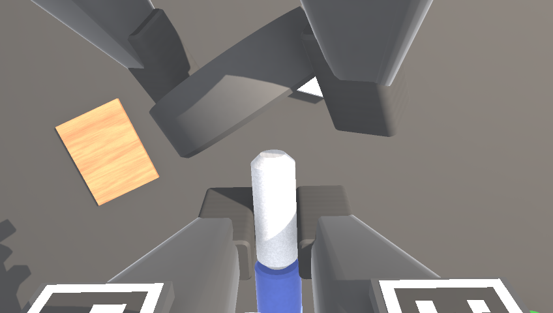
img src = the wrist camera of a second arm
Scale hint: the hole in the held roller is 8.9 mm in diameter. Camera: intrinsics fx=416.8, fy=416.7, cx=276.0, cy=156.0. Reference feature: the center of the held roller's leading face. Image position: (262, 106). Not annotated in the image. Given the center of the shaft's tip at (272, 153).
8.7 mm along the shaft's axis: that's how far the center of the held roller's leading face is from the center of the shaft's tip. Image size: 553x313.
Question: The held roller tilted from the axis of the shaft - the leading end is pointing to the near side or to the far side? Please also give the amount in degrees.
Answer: near side, 9°
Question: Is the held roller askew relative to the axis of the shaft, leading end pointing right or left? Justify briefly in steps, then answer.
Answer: Leading end at (262, 106)
10 mm back along its center line: (231, 59)
If it were straight, that would be at (259, 49)
The difference has a component of 29.4 px left
At about 5.76 px/mm, that's 29.4 / 5.76 = 5.1 mm
Its rear end leans asin(5.1 / 10) = 31° that way, so its leading end points right
So: right
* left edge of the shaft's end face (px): (259, 154)
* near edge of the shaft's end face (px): (272, 157)
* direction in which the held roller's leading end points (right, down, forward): [0.55, 0.82, 0.16]
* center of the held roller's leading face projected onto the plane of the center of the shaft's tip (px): (265, 152)
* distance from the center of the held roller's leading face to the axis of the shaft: 1.6 mm
